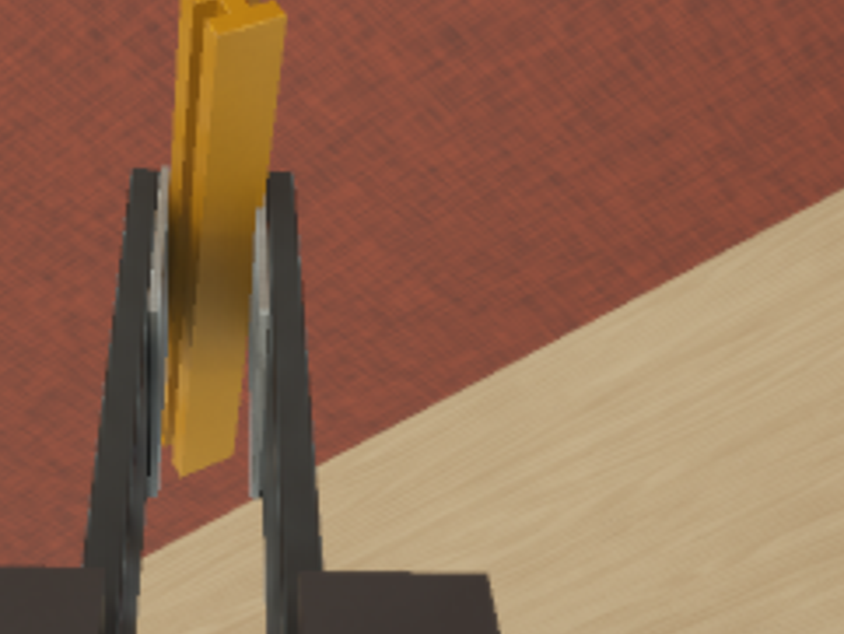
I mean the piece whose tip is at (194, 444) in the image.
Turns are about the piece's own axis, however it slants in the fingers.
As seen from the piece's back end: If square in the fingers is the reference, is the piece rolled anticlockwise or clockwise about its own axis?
anticlockwise

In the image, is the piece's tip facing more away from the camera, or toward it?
away
